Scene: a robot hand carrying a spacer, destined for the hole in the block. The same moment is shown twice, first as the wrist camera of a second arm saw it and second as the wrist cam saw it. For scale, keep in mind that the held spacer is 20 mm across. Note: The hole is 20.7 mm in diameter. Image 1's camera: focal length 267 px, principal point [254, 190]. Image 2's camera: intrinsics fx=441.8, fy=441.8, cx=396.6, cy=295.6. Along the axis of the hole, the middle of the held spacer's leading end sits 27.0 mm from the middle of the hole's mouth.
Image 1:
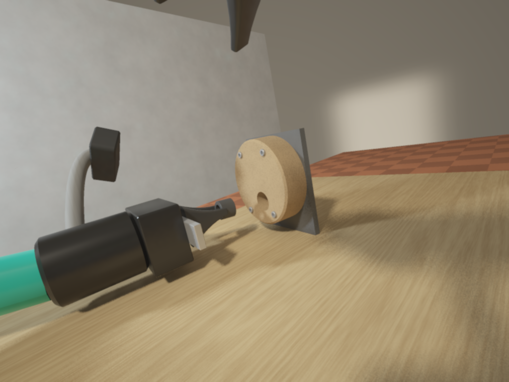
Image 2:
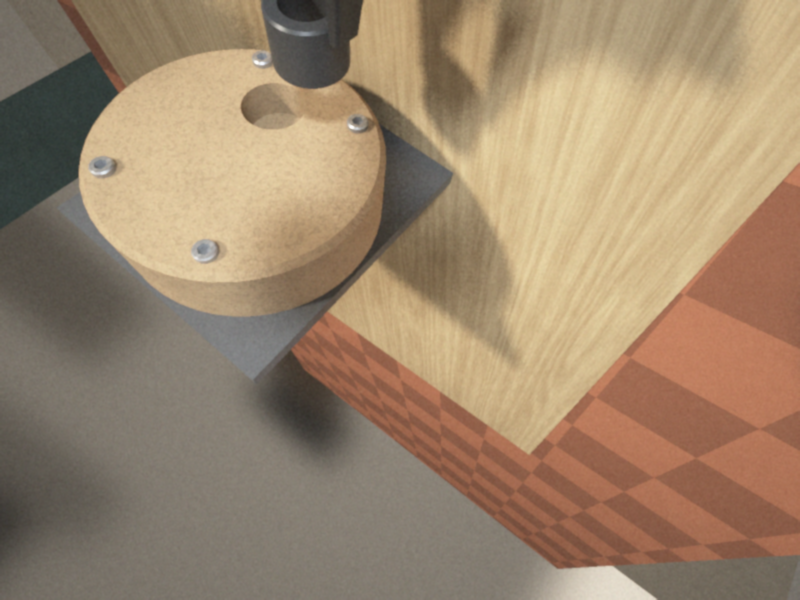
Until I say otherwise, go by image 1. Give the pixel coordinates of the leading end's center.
[231, 207]
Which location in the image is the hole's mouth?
[262, 201]
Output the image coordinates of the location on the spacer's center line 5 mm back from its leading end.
[227, 208]
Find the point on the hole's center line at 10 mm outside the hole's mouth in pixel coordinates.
[254, 204]
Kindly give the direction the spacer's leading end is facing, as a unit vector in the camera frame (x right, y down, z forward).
[0.84, -0.21, 0.50]
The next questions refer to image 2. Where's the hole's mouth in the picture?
[273, 105]
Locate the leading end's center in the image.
[311, 59]
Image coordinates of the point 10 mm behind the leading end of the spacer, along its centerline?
[307, 23]
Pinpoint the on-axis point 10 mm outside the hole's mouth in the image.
[267, 79]
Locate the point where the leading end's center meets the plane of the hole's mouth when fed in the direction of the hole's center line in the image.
[319, 136]
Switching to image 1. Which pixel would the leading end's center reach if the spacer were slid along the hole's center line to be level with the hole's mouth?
[252, 200]
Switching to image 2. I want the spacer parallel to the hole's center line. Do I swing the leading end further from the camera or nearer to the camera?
Nearer
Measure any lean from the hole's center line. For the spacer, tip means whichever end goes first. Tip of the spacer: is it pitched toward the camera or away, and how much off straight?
Away, 3°
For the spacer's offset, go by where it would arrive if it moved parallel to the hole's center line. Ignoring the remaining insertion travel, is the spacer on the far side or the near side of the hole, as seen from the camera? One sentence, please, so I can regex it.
It is on the near side.
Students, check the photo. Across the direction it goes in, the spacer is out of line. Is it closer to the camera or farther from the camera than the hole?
Closer
